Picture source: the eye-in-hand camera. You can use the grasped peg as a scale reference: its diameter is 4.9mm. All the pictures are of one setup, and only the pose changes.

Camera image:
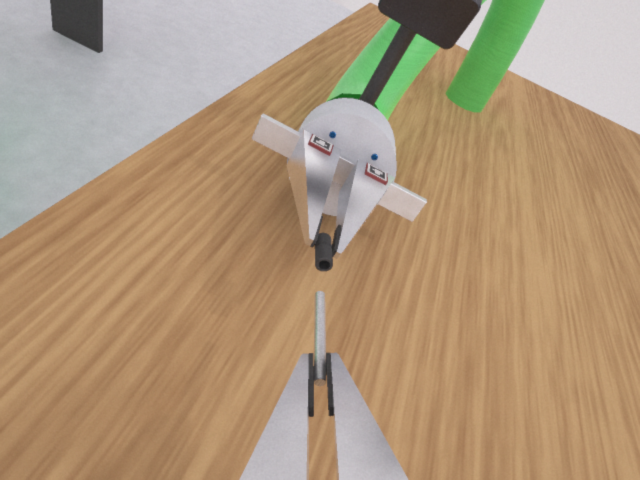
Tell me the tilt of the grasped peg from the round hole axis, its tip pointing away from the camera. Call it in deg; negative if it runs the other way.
2

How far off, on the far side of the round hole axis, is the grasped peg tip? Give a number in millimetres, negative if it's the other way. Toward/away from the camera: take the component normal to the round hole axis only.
3.7

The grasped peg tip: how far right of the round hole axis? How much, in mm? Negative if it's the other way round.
-2.6
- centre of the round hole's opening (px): [324, 265]

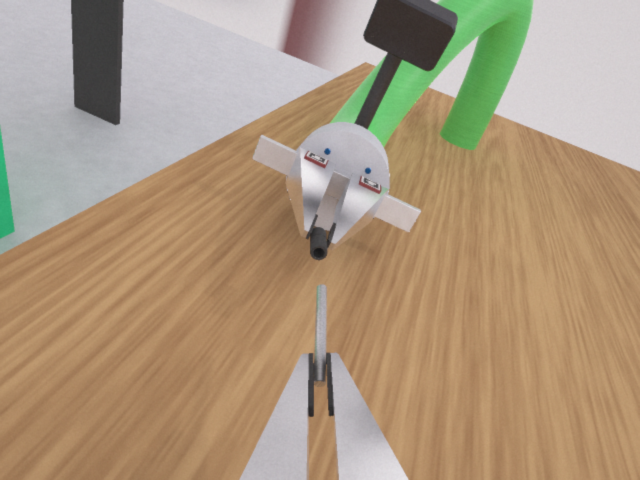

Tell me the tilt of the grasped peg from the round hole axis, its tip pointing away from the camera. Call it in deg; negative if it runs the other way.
-13

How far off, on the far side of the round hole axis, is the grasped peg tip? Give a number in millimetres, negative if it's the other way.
3.1

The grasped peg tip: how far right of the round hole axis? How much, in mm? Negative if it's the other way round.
0.8
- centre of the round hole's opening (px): [318, 253]

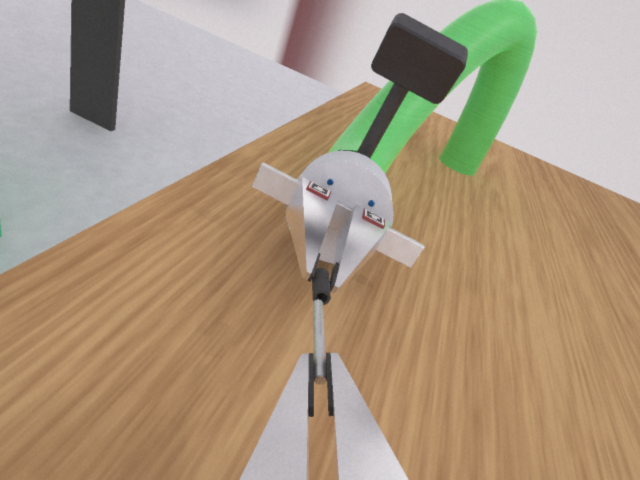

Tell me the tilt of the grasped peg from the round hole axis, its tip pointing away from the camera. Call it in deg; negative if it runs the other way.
0

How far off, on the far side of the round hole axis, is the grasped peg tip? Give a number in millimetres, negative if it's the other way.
-0.9

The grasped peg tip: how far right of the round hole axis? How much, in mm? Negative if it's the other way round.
-2.0
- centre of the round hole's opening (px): [321, 298]

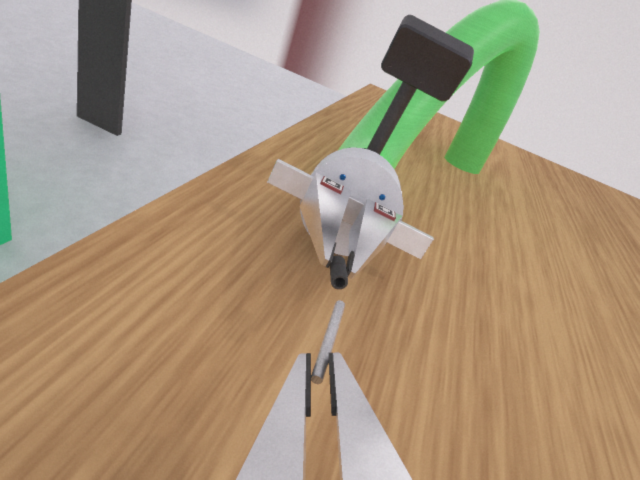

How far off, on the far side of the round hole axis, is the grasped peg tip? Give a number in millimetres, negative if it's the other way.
-0.8

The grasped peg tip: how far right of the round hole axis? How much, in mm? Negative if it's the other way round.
-0.9
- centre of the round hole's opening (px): [339, 282]

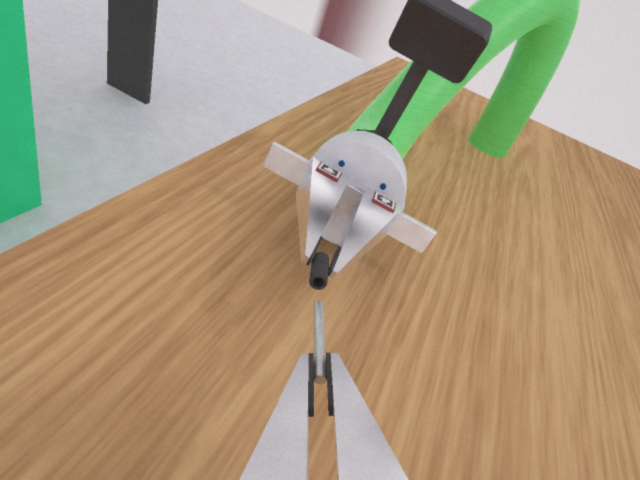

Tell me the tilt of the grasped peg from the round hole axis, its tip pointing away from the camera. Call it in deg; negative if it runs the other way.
4

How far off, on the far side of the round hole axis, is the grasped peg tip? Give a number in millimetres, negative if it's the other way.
6.8

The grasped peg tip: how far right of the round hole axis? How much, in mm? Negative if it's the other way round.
1.3
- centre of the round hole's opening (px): [318, 282]

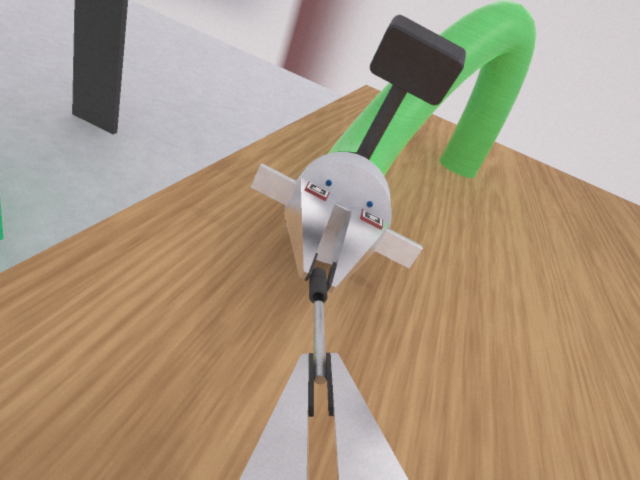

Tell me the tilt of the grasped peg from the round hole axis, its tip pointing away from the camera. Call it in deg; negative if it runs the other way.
0

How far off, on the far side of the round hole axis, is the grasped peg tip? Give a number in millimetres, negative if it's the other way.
0.0

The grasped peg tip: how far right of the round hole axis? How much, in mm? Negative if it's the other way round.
0.0
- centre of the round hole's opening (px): [318, 297]
